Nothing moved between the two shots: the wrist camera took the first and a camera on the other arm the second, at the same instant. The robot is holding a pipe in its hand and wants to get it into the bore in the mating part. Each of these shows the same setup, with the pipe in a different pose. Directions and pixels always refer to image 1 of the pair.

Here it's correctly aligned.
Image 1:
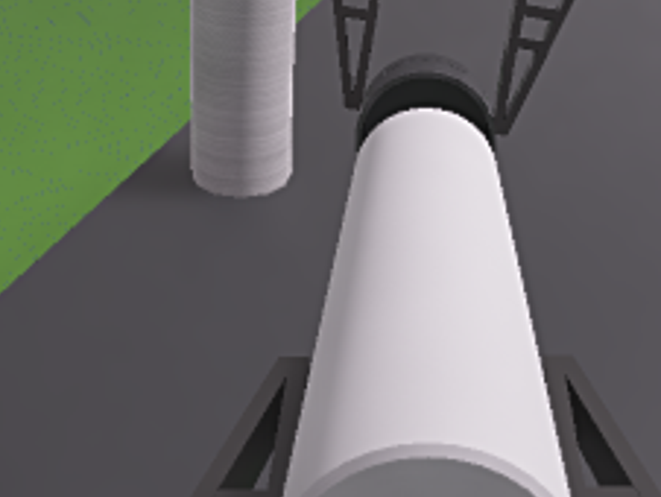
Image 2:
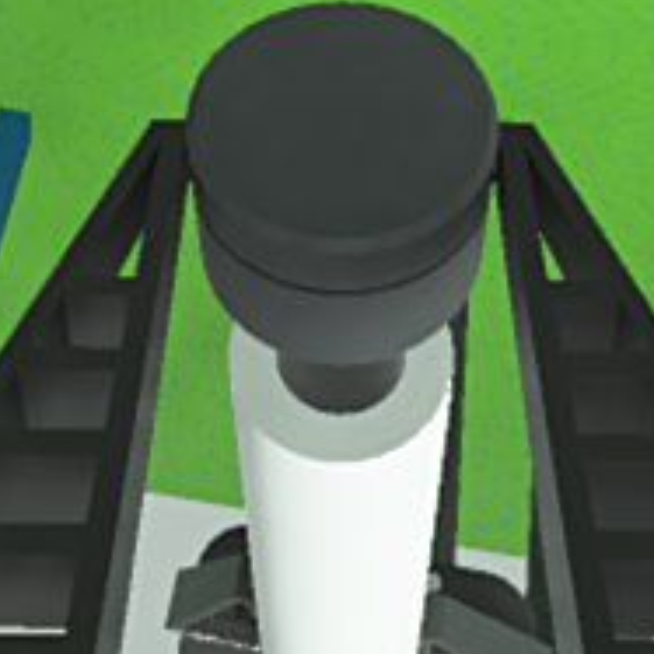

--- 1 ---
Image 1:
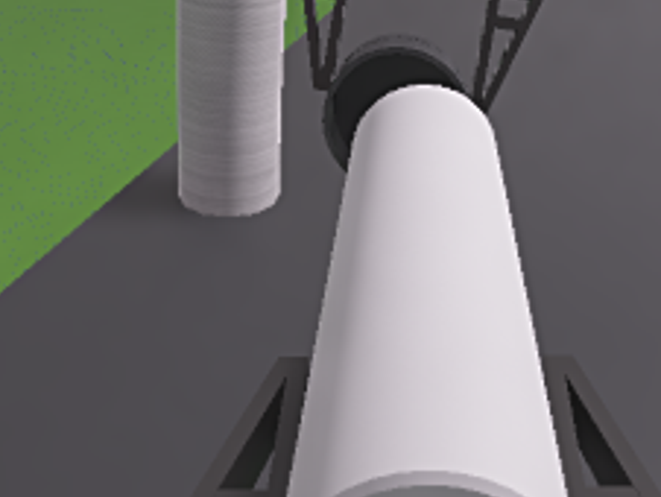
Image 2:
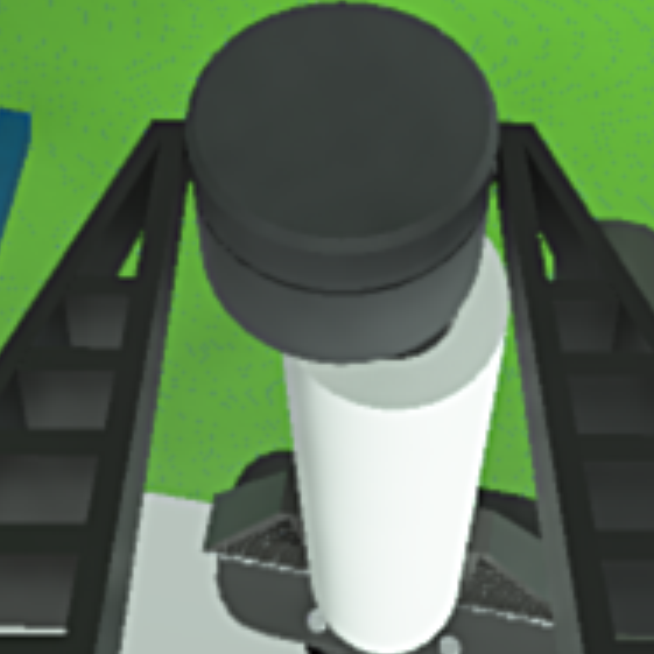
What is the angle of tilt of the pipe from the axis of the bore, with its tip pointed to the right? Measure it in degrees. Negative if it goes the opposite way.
-0.2
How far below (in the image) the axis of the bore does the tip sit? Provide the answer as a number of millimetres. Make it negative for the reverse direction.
+3.4
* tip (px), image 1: [424, 153]
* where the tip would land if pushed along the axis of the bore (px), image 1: [424, 134]

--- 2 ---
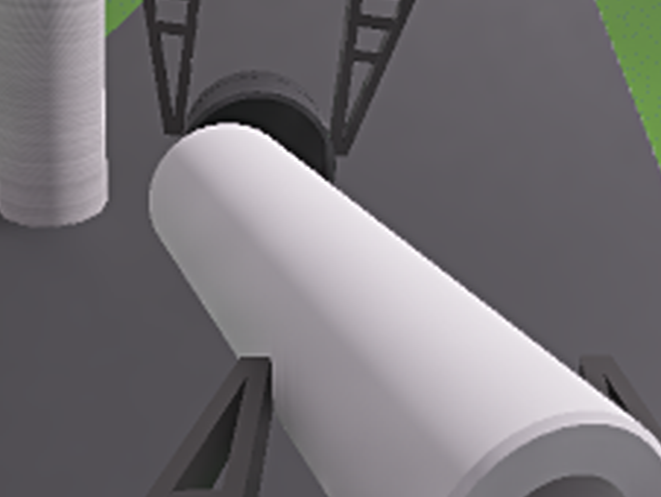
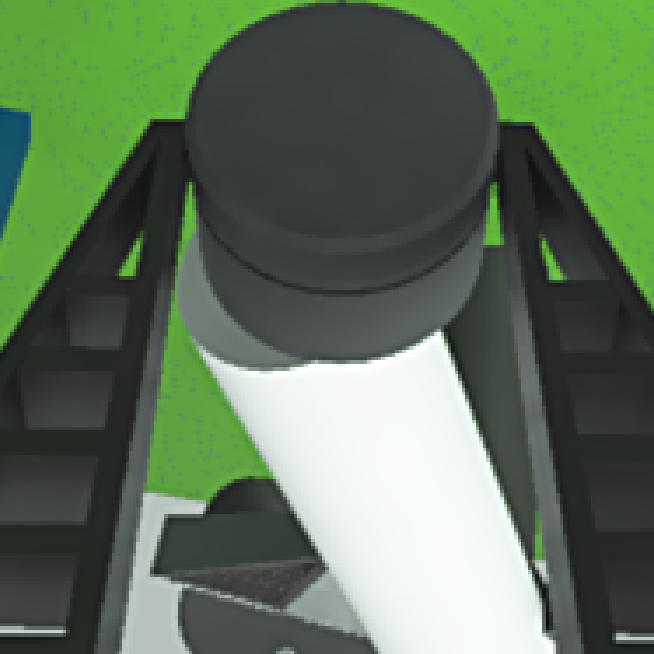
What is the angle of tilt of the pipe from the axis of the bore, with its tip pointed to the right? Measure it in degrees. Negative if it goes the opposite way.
-15.0
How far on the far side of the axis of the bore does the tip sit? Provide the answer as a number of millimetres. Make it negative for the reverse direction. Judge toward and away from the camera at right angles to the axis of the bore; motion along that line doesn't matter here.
+2.4
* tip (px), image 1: [224, 196]
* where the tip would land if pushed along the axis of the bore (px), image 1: [224, 178]

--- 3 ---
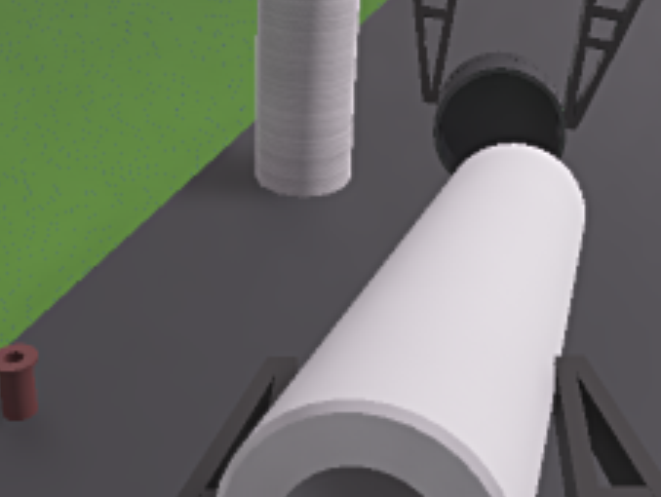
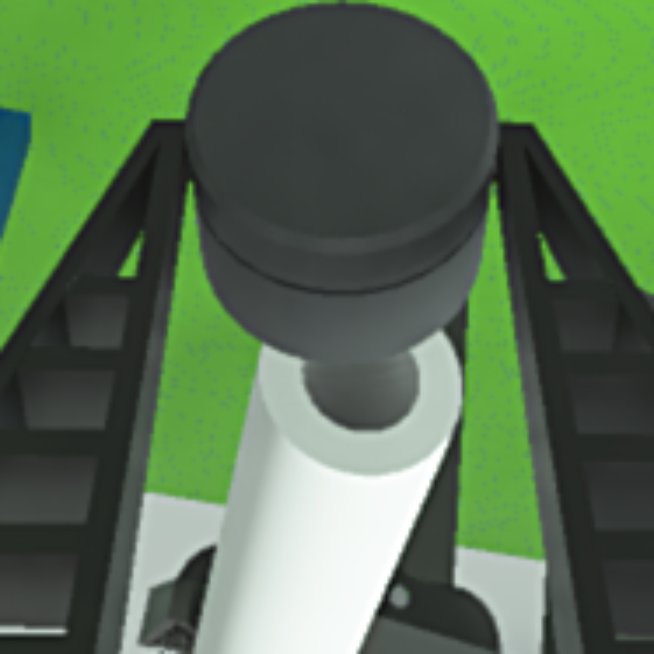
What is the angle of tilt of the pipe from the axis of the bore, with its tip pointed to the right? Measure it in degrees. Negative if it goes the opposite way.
+7.9
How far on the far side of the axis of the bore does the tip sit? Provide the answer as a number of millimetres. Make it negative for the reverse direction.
+6.2
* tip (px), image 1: [513, 213]
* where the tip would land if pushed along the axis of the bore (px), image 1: [507, 155]

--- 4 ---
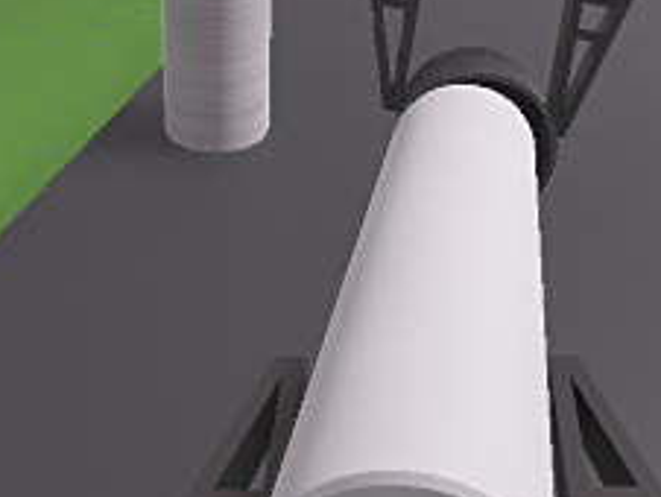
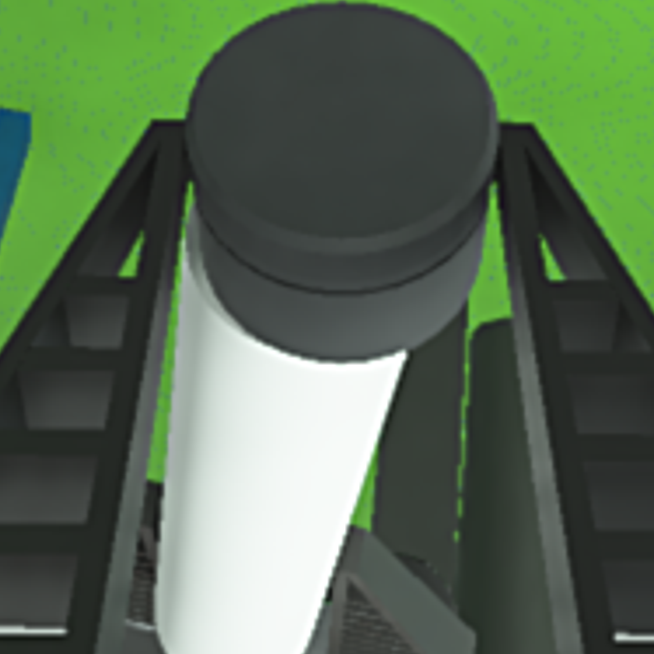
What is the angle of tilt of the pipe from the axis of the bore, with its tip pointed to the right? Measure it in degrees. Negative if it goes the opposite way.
+6.8
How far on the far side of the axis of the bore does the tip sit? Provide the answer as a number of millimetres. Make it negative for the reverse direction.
-1.0
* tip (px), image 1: [462, 153]
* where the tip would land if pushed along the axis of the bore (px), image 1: [461, 149]
